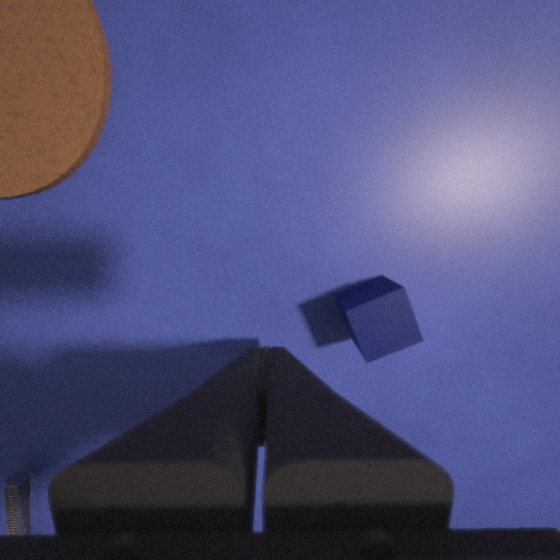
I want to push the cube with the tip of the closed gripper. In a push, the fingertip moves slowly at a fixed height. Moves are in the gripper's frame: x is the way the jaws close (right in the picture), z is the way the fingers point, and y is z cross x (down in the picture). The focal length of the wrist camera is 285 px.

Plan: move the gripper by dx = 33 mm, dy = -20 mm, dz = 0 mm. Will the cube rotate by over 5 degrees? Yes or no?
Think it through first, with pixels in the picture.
The push goes from [267, 368] to [360, 315].
In the picture, it goes mostly right.
The center of mass is at [374, 316]. Projected to the push's height, it's at [377, 319].
The push's line passes above the center of mass.
Pushing right, above the center of mass, turns it clockwise.
Answer: Yes
